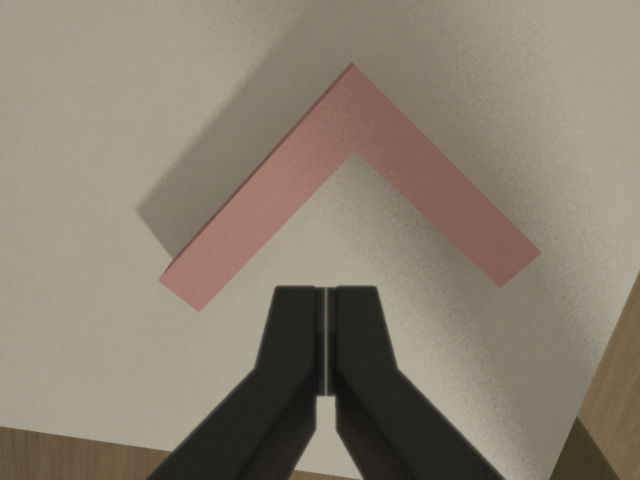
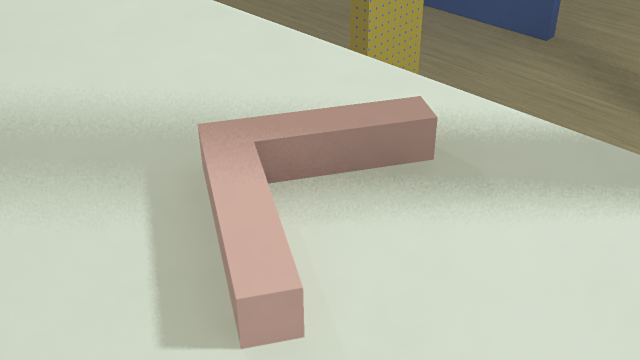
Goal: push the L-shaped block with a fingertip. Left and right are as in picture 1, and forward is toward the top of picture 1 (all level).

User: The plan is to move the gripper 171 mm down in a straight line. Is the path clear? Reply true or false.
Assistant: false
